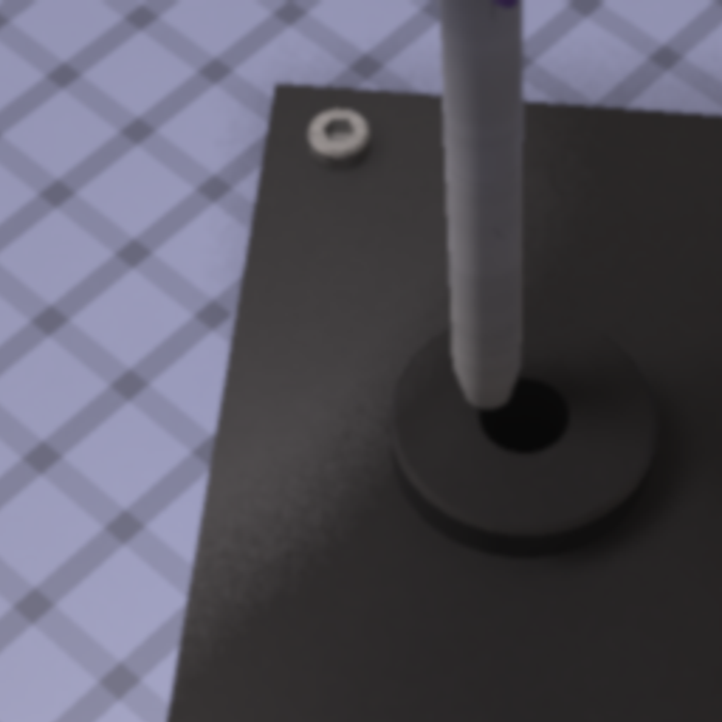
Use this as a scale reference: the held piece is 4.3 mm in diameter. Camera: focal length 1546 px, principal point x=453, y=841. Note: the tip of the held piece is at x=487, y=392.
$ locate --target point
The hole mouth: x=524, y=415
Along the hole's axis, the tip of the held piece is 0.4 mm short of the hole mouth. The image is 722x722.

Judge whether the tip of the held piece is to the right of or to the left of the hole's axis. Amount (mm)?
left, 2.5 mm
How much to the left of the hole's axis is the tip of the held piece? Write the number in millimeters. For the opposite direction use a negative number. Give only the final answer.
2.5
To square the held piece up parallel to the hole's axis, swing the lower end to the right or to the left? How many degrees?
left, 2.9°
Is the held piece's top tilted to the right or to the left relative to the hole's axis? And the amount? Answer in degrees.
left, 2.9°
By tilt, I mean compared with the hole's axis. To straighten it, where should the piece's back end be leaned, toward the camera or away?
It should be leaned toward the camera.
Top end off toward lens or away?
away
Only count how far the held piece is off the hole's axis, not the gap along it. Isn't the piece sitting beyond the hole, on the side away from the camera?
Yes
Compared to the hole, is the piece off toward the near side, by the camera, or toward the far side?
Toward the far side, 1.4 mm.
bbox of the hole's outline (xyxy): [478, 377, 569, 454]
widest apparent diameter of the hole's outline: 91 px
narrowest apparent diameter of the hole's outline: 76 px
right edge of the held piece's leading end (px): x=509, y=392
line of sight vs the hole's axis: 36.7°
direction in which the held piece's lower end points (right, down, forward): [0.03, 0.52, 0.85]
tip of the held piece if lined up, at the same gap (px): x=524, y=411
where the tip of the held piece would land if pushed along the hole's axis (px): x=487, y=396
